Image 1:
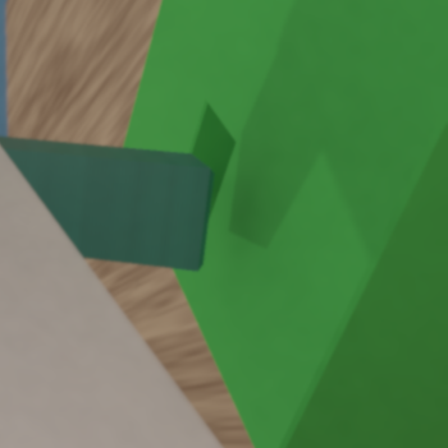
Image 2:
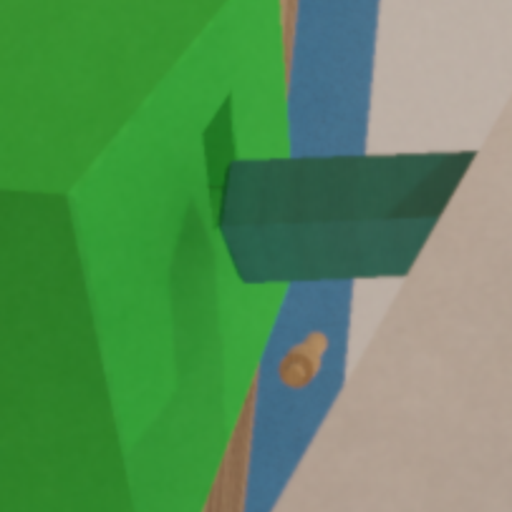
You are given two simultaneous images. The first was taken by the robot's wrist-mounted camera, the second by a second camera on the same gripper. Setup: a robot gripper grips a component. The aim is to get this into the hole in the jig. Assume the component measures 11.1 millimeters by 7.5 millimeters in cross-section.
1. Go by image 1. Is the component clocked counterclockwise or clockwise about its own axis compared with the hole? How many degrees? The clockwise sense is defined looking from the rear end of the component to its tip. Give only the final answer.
21° counterclockwise
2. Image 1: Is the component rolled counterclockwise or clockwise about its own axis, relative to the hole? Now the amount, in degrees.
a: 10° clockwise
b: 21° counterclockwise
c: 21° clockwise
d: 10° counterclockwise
b
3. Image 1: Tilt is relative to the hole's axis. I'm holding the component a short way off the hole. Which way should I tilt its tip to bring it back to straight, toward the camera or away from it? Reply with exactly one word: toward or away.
away
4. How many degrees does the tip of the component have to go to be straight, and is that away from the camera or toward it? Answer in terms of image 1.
8°, away from the camera
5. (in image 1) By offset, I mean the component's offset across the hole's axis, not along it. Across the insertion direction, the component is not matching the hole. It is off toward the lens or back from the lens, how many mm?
Toward the lens, 8 mm.
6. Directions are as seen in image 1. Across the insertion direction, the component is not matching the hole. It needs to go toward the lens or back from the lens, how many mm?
Back from the lens, 8 mm.
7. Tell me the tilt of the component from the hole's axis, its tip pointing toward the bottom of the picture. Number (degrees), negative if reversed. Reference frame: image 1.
1
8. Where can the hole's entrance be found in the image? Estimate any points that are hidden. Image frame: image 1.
(204, 166)
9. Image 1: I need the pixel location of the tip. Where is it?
(200, 211)
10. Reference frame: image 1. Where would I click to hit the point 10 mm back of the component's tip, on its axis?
(104, 201)
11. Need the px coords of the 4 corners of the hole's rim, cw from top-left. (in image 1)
(205, 102), (234, 142), (203, 232), (179, 186)
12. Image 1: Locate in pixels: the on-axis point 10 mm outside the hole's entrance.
(120, 160)
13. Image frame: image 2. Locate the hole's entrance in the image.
(223, 162)
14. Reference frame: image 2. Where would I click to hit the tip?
(231, 223)
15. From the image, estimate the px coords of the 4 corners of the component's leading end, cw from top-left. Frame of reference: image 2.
(225, 169), (244, 223), (237, 275), (217, 224)
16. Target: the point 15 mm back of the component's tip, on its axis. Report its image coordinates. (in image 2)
(383, 217)
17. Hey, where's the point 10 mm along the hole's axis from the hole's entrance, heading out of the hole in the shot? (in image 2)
(313, 169)
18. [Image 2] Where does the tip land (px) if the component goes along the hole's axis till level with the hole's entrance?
(192, 220)
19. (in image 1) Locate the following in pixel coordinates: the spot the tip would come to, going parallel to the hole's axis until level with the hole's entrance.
(237, 213)
